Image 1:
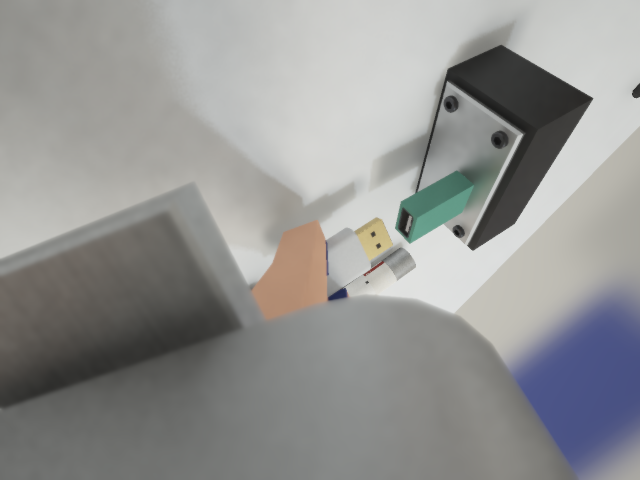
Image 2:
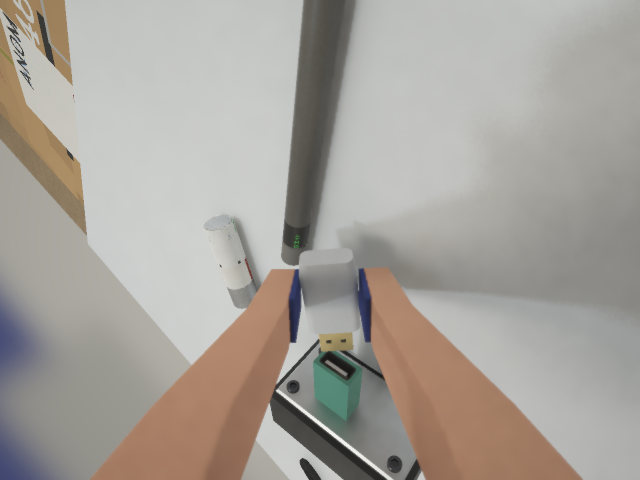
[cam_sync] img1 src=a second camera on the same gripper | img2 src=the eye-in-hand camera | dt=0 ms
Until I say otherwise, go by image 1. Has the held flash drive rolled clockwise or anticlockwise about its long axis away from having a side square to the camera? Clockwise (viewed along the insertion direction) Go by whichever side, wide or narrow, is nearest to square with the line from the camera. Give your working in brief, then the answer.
Across its tip, its midline runs from (379,217) to (390,243)
Square to the camera, that would run from (376,217) to (393,244)
So it's rolled about 26° clockwise
Answer: Clockwise
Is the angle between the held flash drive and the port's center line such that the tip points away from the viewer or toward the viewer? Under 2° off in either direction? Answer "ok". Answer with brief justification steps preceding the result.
If it were straight, the held flash drive would be seen about 64° from end-on
It's seen about 70° from end-on
Its tail end leans 70 - 64 = 6° away from the viewer, so its tip points toward the viewer
Answer: Toward
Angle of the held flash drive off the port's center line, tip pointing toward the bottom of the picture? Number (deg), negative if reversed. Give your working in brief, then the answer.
Tip at (385,231)
20 mm back along its center line: (342,258)
If it were straight, that would be at (341,255)
The difference has a component of 2.8 px toward the bottom of the picture
At about 2.72 px/mm, that's 2.8 / 2.72 = 1.0 mm
Its tail end leans asin(1.0 / 20) = 3° that way, so its tip points toward the top of the picture
Answer: -3
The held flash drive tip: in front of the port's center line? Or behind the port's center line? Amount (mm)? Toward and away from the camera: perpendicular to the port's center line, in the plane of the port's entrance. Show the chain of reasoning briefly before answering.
Image 1: tip at (385,231), port at (405,223)
Image 2: tip at (337,346), port at (337,365)
Let g be the gap along the axis, d the offset away from image 1's camera, and s the offset downward in image 1
s ≈ -1.4 mm
In image 1 it looks 8.0 mm out along the axis: 0.88 g + 0.48 d = 8.0
In image 2 it looks -0.3 mm across the axis (right is positive): -0.47 d - 0.88 s = -0.3
Solving: g = 7.3 mm, d = 3.3 mm
Answer: 3.3 mm behind
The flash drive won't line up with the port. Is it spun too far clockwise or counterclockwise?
It's spun 38° too far counterclockwise.
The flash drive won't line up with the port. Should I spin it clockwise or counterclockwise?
Spin it 38° clockwise.
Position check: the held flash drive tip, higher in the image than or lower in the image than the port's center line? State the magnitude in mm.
1.4 mm higher
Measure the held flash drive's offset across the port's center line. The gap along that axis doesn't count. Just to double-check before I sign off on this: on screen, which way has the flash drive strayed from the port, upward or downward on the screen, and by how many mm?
Upward, 1.4 mm
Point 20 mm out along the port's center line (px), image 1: (362,248)
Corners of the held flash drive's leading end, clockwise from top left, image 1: (376,216), (382,218), (393,245), (387,242)
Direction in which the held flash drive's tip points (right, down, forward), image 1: [0.83, -0.52, 0.20]
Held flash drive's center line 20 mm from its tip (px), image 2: (332,309)
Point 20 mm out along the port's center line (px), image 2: (338,334)
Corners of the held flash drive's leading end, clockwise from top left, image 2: (321,342), (352,340), (353,350), (321,352)
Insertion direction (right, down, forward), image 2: [0.02, 0.75, 0.66]
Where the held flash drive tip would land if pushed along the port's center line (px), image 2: (336,357)
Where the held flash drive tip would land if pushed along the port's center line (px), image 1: (400,222)
